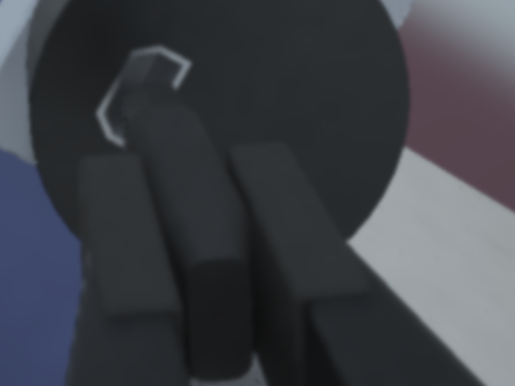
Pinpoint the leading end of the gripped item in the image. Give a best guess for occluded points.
(148, 133)

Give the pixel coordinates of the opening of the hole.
(139, 95)

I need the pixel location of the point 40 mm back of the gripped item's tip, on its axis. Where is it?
(205, 280)

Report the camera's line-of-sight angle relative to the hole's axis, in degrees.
25 degrees

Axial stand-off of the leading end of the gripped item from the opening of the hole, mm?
15.5 mm

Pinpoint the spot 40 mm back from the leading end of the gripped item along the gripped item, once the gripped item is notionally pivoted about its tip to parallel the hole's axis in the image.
(200, 291)

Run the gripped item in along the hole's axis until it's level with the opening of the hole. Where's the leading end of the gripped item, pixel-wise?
(134, 92)

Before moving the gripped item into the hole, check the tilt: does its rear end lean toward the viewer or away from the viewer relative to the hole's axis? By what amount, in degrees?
toward, 2 degrees

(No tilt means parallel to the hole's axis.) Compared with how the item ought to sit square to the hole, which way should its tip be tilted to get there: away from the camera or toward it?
Toward it

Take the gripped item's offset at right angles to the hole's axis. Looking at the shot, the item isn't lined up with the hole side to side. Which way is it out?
Left

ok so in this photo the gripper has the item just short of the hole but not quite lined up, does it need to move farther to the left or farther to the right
farther to the right

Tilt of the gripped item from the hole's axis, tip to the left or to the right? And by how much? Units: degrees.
left, 1 degree

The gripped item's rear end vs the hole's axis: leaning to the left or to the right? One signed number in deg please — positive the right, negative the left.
1

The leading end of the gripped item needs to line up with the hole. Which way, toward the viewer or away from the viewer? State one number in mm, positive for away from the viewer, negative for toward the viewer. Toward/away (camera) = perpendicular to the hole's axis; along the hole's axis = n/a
0.8

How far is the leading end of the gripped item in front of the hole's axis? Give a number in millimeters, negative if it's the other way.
0.8

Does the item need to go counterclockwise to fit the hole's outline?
No

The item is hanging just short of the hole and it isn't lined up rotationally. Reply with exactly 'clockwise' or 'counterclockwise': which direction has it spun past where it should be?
counterclockwise
